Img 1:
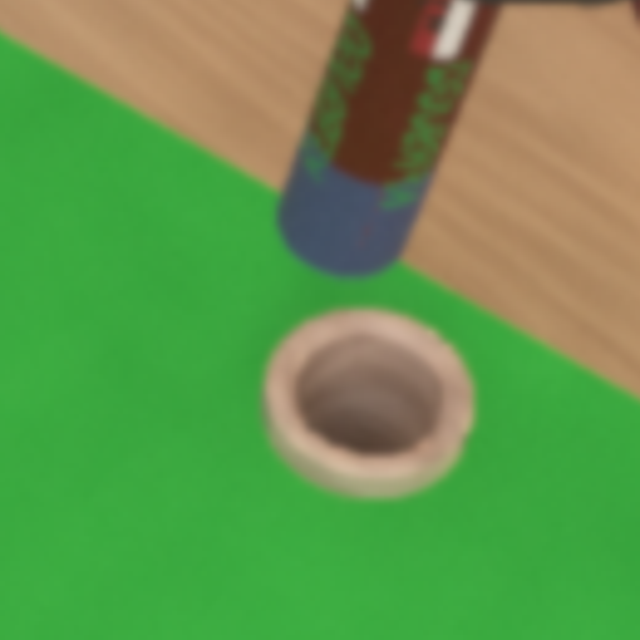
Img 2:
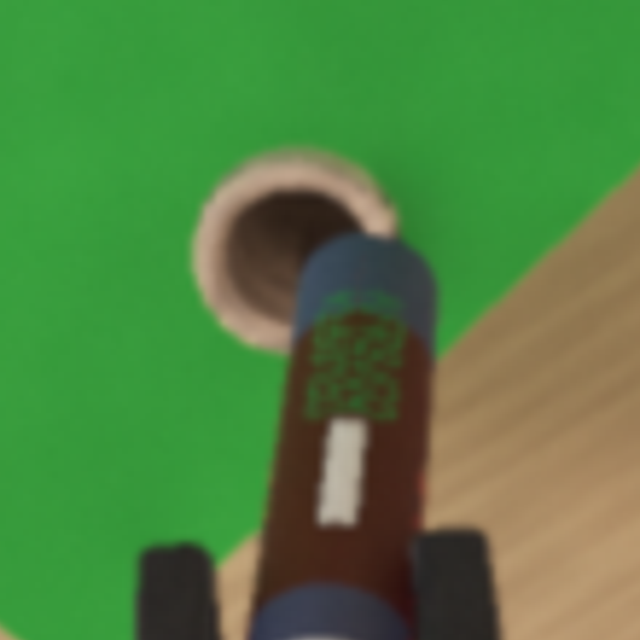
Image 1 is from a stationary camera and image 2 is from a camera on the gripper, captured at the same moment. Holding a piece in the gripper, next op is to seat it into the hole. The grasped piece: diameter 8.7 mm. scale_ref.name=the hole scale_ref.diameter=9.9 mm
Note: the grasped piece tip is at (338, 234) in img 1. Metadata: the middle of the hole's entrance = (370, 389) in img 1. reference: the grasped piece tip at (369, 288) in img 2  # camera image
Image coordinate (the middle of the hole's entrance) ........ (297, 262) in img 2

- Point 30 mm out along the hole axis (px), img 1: (447, 92)
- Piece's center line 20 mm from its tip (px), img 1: (415, 31)
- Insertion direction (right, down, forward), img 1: [-0.02, 0.52, 0.85]
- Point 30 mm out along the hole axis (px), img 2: (265, 475)
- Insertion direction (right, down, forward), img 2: [0.04, -0.54, 0.84]
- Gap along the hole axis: 1.02 cm
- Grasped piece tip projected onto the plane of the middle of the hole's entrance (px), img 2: (375, 224)
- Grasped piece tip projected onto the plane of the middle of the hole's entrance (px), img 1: (316, 329)
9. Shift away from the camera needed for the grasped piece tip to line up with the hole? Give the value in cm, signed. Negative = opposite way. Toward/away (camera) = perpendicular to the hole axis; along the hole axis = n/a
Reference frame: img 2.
0.33
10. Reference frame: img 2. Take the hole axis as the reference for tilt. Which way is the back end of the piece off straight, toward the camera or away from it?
Away from the camera, by 5°.
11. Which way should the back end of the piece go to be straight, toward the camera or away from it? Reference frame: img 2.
Toward the camera, by 5°.
